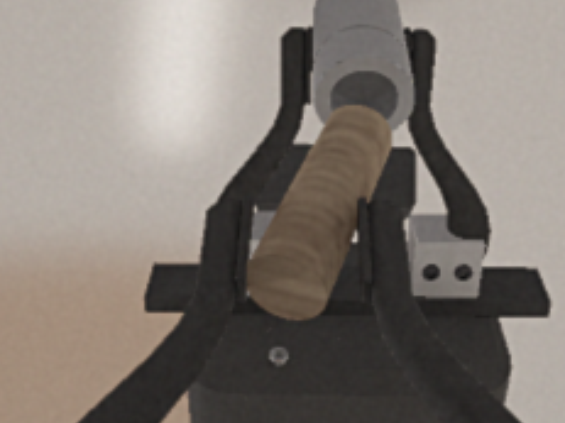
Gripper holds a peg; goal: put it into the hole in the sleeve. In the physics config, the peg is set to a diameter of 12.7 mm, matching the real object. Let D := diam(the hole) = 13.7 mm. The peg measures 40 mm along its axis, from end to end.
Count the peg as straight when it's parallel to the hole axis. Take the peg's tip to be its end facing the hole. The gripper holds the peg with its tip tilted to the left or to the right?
The tip is tilted to the right.

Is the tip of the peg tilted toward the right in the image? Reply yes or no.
yes

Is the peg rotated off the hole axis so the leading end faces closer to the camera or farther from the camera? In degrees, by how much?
Farther, 3°

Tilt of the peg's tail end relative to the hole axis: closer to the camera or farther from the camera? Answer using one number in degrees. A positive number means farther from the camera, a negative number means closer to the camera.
-3

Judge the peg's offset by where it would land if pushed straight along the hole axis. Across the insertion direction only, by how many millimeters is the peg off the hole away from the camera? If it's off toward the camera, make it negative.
-2 mm

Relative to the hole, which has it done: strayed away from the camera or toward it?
toward
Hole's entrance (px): [364, 100]
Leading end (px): [359, 134]
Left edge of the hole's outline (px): [329, 103]
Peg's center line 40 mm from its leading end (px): [285, 286]
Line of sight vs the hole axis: 33°
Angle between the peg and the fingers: 19°
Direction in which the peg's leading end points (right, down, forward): [0.31, -0.56, 0.76]
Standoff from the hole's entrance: 14 mm
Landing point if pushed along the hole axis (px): [355, 94]
